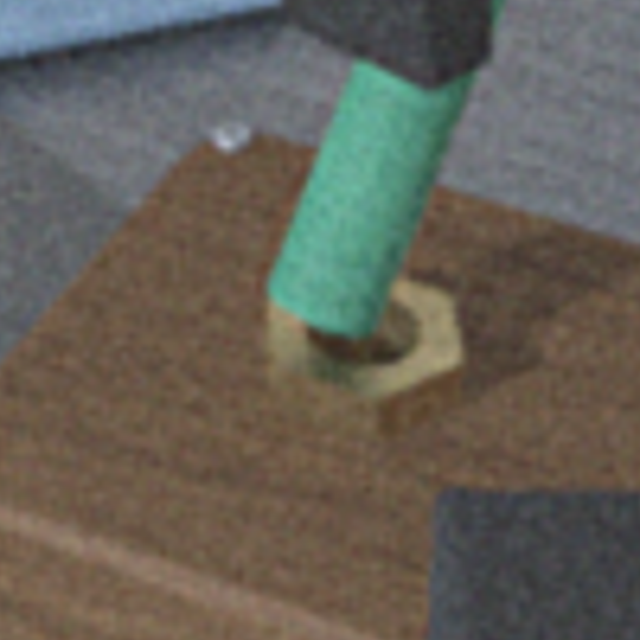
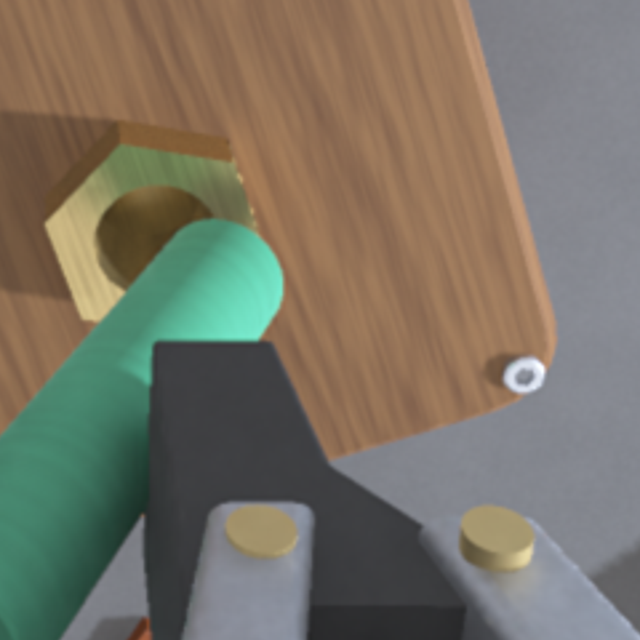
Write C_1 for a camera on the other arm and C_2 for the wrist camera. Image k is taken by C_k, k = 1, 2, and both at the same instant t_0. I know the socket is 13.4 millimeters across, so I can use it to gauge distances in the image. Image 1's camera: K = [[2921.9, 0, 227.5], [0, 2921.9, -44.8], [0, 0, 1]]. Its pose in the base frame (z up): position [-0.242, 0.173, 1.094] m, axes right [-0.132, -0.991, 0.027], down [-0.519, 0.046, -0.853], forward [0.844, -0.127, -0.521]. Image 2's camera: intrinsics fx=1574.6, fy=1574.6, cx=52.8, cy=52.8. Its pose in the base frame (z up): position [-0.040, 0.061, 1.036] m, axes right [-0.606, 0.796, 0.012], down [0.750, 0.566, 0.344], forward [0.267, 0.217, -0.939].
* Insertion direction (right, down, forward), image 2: [-0.01, -0.34, 0.94]
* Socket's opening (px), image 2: x=156, y=242
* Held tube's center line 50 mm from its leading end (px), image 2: x=15, y=549
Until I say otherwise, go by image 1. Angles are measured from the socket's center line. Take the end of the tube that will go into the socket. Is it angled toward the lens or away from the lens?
Toward the lens
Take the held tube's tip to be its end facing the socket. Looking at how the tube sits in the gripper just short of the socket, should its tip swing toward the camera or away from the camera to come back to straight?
Its tip should swing 18° away from the camera.
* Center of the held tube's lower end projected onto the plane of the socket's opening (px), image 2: x=215, y=250
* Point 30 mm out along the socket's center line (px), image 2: x=181, y=397
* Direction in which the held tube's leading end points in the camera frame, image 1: [-0.34, 0.91, 0.24]
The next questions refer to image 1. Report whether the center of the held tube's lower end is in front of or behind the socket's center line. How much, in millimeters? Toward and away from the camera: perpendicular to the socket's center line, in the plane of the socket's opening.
In front, 4.1 mm
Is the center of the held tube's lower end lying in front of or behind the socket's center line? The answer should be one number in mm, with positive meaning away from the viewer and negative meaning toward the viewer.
-4.1
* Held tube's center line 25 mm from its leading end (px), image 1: x=402, y=104
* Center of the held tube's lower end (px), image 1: x=322, y=307
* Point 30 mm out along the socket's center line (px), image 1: x=378, y=111
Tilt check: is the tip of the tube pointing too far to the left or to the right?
left
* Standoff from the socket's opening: 6.1 mm
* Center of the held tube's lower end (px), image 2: x=222, y=277
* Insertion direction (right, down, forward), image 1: [-0.03, 0.85, 0.52]
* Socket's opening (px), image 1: x=364, y=330
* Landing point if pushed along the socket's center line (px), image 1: x=319, y=350
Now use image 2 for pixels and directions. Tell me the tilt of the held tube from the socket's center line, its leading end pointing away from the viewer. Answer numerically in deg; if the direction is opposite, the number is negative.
7
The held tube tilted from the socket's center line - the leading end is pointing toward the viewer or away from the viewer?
Away
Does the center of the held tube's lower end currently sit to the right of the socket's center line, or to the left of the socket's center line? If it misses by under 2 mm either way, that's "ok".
Right
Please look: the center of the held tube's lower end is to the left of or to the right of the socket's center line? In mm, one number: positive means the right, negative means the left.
6.0
